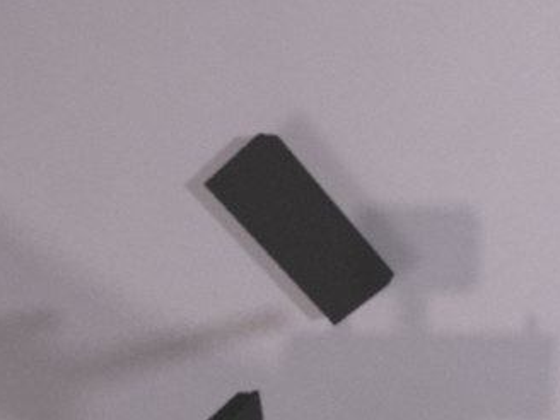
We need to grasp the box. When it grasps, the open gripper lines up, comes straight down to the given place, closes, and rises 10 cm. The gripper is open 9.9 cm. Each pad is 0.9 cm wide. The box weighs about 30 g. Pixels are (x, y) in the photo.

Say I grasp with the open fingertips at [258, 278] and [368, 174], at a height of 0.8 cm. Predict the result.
It's held firmly, and lifts cleanly.
